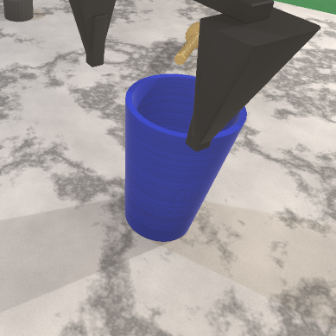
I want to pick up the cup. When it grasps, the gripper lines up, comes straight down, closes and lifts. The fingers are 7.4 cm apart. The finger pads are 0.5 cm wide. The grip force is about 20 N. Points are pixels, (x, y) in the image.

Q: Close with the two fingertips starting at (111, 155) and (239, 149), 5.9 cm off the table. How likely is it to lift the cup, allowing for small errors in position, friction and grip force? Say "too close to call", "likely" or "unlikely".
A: likely
